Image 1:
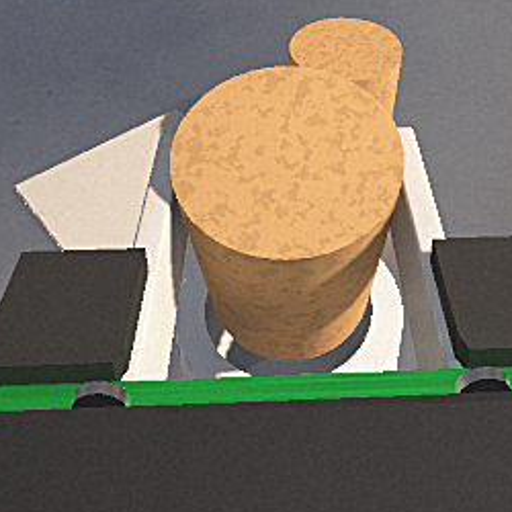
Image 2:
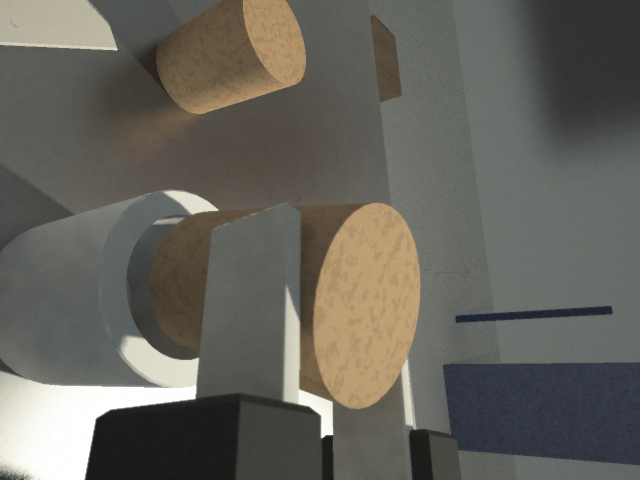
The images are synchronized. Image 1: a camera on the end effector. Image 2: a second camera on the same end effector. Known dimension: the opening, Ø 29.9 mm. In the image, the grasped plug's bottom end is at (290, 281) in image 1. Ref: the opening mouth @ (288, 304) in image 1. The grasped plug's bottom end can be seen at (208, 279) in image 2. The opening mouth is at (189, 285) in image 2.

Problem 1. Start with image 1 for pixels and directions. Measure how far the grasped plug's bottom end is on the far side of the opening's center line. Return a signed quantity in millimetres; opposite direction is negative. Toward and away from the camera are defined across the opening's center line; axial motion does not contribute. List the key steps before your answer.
Image 1: leading end at (290, 281), opening at (288, 304)
Image 2: leading end at (208, 279), opening at (189, 285)
Let g be the gap along the axis, d the offset away from image 1's camera, and s the offset to the right in image 1
s ≈ 0.4 mm
In image 1 it looks 3.8 mm out along the axis: 0.59 g + 0.81 d = 3.8
In image 2 it looks -0.8 mm across the axis (down is positive): -0.91 d + 0.4 s = -0.8
Solving: g = 5.0 mm, d = 1.1 mm
=> 1.1
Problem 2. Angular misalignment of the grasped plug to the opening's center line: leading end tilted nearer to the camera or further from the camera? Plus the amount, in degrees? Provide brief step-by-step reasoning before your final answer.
If it were straight, the grasped plug would be seen about 38° from end-on
It's seen about 25° from end-on
Its tail end leans 38 - 25 = 13° nearer to the camera, so its leading end points further from the camera
=> Further, 13°
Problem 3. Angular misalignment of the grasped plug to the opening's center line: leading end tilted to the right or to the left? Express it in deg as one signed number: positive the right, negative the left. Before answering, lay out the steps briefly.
Leading end at (290, 281)
30 mm back along its center line: (288, 188)
If it were straight, that would be at (289, 155)
The difference has a component of 1.8 px to the left
At about 6.8 px/mm, that's 1.8 / 6.8 = 0.3 mm
Its tail end leans asin(0.3 / 30) = 1° that way, so its leading end points to the right
=> 1
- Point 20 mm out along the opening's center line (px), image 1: (288, 228)
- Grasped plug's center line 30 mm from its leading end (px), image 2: (328, 297)
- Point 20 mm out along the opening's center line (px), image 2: (264, 275)
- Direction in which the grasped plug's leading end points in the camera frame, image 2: [-0.80, -0.05, 0.60]
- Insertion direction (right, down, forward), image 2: [-0.84, 0.14, 0.52]
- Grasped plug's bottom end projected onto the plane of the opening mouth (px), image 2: (191, 281)
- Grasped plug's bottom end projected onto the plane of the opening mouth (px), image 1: (290, 299)
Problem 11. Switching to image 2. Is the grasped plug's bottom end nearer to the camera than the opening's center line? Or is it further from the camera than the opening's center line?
Further
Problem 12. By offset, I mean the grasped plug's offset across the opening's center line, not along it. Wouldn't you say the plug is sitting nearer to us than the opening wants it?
No
